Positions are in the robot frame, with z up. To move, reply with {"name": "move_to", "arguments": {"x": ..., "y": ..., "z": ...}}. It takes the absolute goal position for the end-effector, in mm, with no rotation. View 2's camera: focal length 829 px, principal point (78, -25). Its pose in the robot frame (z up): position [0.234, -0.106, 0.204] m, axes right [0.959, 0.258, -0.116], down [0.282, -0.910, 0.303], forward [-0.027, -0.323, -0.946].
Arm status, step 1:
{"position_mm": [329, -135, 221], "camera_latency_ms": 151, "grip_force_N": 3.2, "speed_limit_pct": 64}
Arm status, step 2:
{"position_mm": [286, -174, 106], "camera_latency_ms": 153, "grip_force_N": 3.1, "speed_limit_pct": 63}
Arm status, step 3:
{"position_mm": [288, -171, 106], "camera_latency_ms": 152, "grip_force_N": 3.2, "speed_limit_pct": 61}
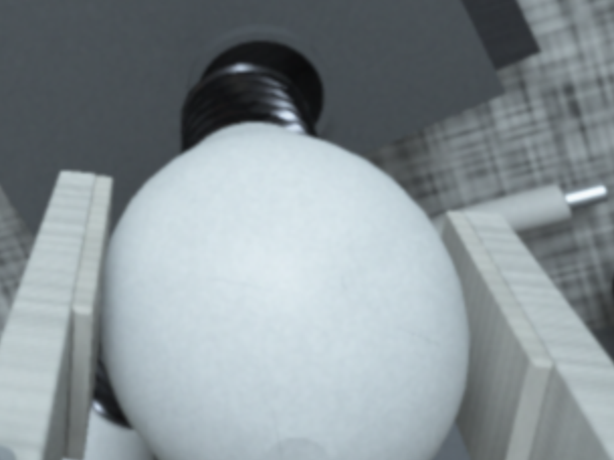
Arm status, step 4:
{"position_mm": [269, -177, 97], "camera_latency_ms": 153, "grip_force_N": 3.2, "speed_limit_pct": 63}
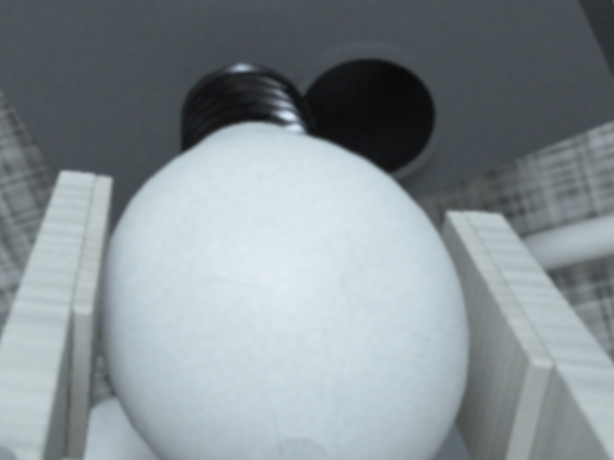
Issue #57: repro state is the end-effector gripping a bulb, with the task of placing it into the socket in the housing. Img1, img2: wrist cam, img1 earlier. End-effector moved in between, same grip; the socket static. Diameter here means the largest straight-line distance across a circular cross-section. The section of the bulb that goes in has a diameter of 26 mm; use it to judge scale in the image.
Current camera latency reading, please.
153 ms

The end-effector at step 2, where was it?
[286, -174, 106]

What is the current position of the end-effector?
[269, -177, 97]

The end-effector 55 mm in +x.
{"name": "move_to", "arguments": {"x": 324, "y": -177, "z": 97}}
